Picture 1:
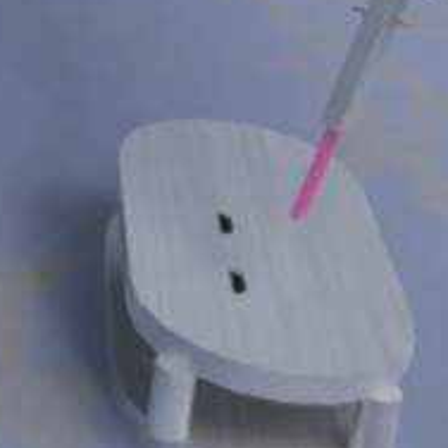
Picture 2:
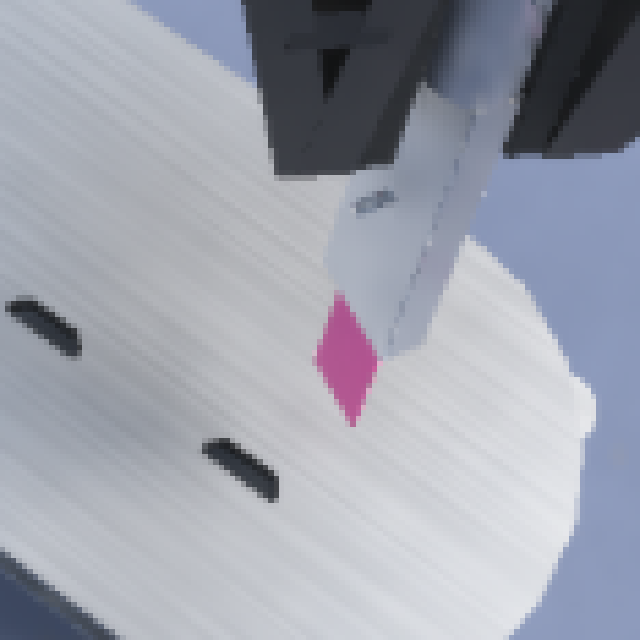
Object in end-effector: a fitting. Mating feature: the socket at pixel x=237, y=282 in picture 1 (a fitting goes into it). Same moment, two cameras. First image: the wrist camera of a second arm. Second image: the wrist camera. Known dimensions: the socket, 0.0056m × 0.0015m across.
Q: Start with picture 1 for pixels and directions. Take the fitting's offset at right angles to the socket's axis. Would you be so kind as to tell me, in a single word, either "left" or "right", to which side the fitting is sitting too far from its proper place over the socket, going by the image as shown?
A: right

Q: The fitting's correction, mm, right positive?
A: -5.8 mm

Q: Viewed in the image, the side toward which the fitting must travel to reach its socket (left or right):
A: Left

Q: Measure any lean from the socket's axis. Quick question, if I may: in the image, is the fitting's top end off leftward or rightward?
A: It is off 12° rightward.

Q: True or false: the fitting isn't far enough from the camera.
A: True

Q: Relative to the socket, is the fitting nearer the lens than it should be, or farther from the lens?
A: Nearer

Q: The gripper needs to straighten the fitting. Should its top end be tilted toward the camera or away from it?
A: toward

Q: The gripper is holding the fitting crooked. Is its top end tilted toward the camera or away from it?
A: away

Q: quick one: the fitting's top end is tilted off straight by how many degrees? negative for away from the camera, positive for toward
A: -9°
